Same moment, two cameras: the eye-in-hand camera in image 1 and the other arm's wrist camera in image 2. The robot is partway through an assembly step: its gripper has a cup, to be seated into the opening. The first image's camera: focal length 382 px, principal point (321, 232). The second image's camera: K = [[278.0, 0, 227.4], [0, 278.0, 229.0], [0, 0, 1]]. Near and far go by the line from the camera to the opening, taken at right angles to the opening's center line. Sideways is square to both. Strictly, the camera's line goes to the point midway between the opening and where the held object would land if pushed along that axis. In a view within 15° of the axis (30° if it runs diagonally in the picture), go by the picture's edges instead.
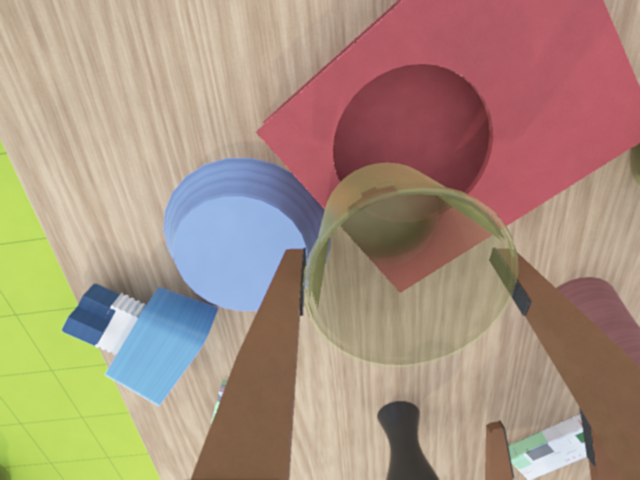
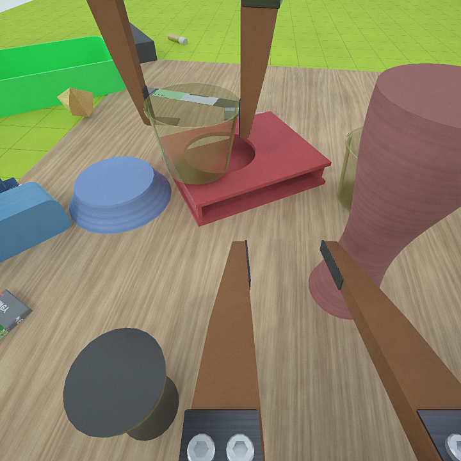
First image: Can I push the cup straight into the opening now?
Not yet. Shift the cup 21.7 mm right and 18.7 mm closer to the camera. Then push it straight in.
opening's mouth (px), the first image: (412, 150)
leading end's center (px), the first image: (382, 219)
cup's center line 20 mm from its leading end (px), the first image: (391, 243)
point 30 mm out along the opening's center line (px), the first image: (432, 176)
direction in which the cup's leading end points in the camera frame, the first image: [-0.03, -0.45, 0.89]
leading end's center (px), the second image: (197, 164)
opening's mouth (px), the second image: (219, 150)
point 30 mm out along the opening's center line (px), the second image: (218, 115)
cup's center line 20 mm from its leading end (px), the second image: (195, 141)
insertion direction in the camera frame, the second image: [0.01, 0.66, 0.75]
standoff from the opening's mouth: 3.5 mm
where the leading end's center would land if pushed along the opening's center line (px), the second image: (197, 168)
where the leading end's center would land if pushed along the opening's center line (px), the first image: (381, 216)
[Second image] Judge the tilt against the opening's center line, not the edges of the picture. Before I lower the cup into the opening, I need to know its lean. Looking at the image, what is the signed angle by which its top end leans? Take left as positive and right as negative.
-2°
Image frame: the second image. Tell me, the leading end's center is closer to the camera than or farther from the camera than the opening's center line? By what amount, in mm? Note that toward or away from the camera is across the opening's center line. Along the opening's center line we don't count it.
22.1 mm closer
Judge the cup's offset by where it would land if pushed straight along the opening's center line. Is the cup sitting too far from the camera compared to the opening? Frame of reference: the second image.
No
